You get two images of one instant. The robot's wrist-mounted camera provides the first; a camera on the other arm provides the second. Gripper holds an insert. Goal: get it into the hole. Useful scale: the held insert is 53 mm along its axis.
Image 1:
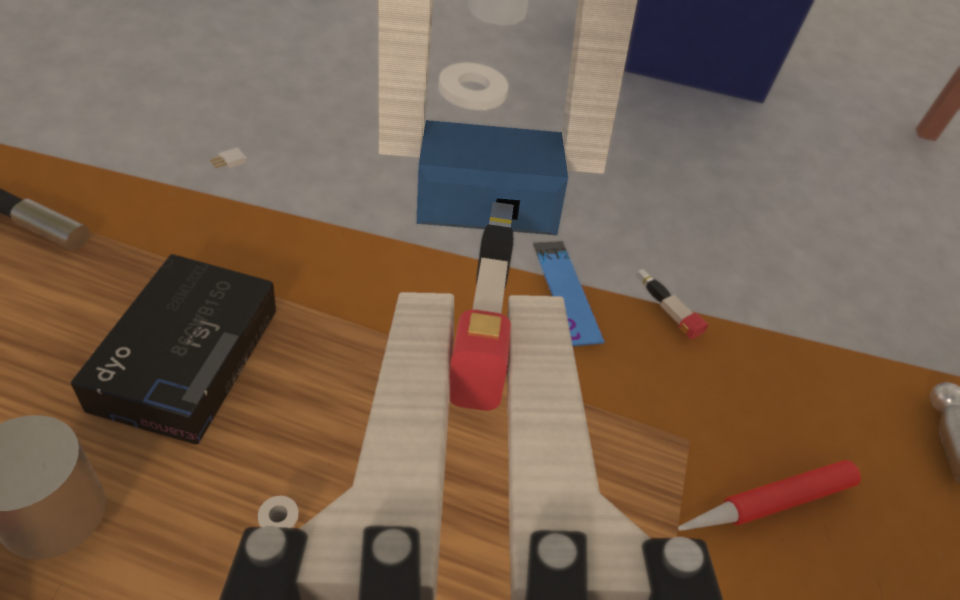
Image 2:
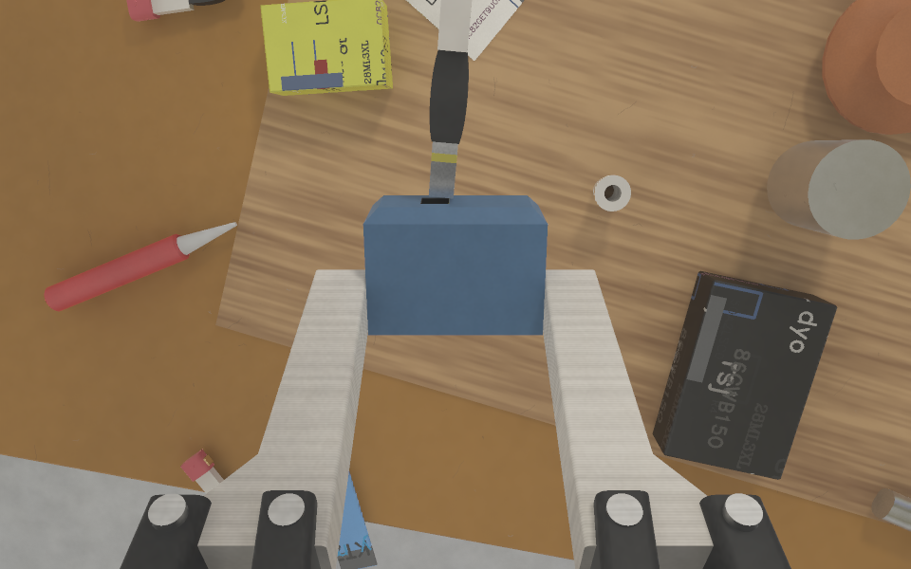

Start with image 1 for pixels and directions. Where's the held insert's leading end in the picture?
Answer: x=501, y=211

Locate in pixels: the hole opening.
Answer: x=507, y=209

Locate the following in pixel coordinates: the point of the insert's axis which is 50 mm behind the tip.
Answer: x=478, y=367

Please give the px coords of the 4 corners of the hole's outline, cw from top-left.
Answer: x=497, y=198, x=519, y=200, x=516, y=219, x=494, y=217

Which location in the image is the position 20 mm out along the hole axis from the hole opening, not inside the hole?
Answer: x=508, y=264

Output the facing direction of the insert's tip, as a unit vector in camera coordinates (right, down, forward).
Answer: [0.10, -0.61, 0.79]

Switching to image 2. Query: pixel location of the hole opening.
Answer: x=435, y=200

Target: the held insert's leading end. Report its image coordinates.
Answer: x=441, y=194

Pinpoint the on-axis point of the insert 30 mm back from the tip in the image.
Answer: x=455, y=21

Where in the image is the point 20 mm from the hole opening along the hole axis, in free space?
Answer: x=434, y=88

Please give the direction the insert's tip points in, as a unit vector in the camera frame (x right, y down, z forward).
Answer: [-0.09, 0.93, 0.36]

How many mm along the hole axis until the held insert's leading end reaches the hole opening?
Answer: 1.1 mm

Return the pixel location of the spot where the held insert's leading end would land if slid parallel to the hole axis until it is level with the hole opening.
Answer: x=441, y=200

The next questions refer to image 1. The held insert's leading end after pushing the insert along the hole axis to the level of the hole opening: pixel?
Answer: x=501, y=209

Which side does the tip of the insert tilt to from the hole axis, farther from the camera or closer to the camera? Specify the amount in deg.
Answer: farther, 2 deg

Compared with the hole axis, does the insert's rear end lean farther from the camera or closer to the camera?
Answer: closer

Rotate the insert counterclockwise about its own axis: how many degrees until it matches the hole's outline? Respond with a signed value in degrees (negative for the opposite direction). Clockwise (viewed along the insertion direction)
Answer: 1

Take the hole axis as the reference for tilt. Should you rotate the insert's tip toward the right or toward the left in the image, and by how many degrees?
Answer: Toward the left, 5°

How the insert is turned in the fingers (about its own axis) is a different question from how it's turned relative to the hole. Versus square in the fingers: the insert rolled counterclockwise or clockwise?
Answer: clockwise

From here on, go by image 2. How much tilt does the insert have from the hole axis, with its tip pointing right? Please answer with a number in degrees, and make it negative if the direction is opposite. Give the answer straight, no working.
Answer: -5

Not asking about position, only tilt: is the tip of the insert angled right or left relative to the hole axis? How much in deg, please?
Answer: left, 5 deg

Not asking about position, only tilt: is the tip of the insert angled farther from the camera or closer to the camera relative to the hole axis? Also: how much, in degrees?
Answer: farther, 2 deg
